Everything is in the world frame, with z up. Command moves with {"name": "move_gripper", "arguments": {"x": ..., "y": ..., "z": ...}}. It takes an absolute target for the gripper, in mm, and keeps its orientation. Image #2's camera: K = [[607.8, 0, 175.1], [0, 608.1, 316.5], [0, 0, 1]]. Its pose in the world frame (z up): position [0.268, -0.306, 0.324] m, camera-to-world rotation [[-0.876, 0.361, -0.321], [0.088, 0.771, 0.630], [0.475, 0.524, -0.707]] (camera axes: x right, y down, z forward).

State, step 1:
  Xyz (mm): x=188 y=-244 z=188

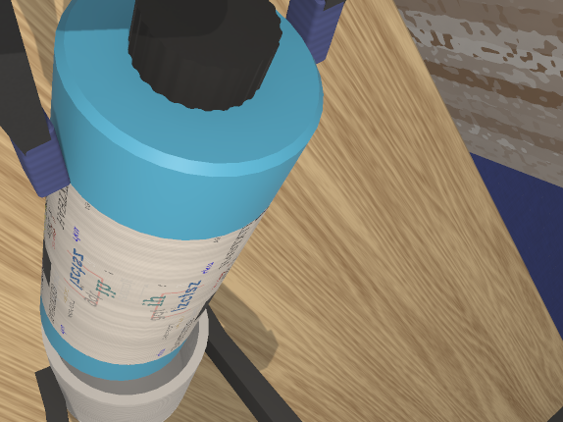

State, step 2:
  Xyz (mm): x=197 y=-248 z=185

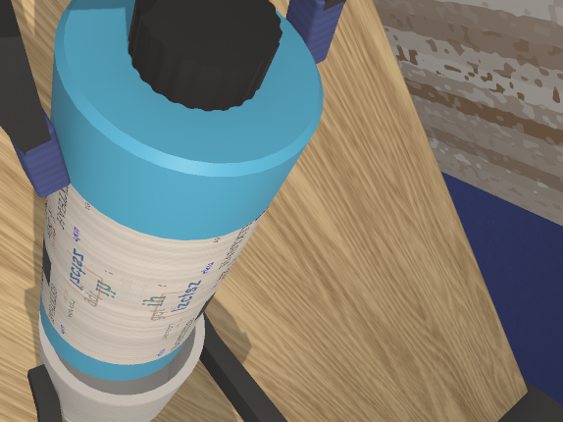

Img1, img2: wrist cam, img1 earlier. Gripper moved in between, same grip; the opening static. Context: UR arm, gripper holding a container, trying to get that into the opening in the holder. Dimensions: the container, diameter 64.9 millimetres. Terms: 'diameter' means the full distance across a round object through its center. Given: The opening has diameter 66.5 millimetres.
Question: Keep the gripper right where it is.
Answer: {"name": "move_gripper", "arguments": {"x": 197, "y": -248, "z": 185}}
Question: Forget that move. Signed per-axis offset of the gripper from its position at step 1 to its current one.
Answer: x=9 y=-4 z=-3
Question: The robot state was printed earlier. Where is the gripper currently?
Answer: x=197 y=-248 z=185
